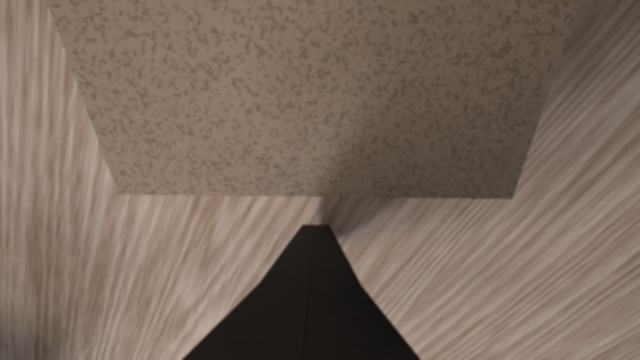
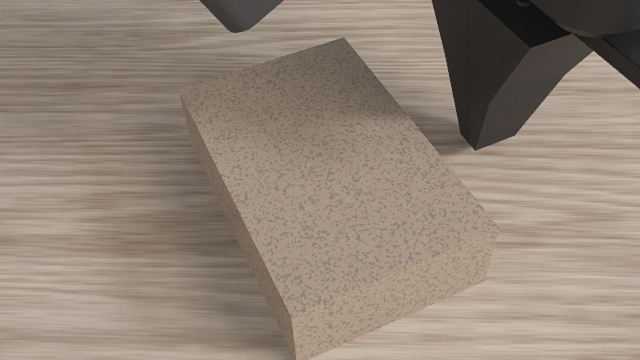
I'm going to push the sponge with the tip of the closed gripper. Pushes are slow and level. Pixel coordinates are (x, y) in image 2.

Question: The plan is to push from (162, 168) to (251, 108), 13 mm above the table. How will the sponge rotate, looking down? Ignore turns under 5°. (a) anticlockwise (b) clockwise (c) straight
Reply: b
